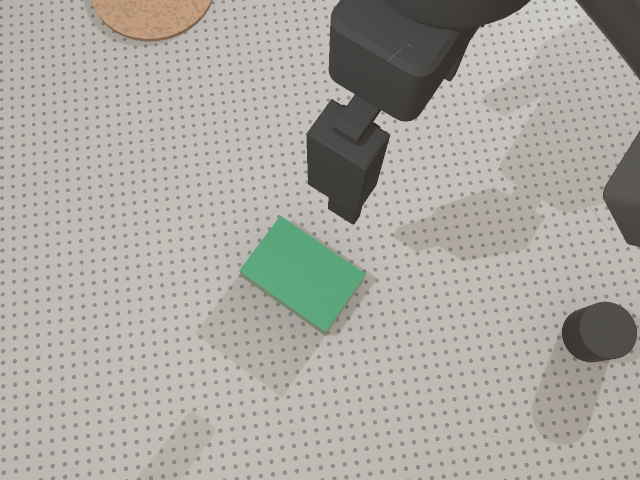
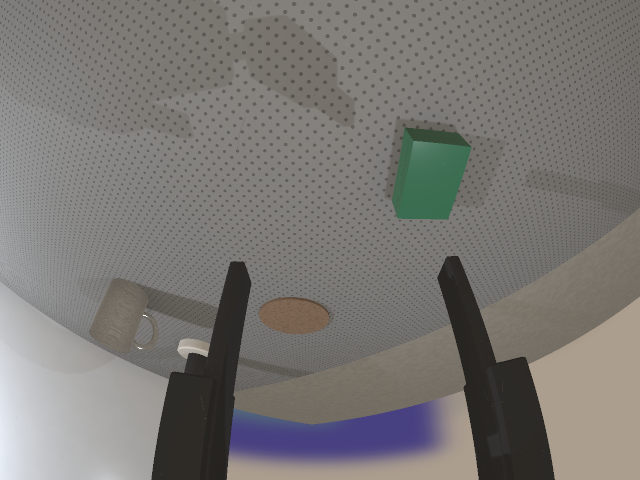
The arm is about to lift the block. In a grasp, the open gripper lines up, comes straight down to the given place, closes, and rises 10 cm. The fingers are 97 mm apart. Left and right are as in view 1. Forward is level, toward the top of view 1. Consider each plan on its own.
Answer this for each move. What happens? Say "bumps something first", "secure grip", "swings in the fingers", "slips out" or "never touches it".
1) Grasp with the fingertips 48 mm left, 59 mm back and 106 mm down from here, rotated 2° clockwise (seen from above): secure grip
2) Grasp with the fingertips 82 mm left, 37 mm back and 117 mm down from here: secure grip
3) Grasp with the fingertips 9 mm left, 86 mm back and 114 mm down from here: never touches it
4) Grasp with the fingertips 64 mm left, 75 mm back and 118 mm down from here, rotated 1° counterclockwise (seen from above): secure grip
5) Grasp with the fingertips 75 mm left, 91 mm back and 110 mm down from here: bumps something first
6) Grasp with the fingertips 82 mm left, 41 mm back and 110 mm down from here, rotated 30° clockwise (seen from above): slips out
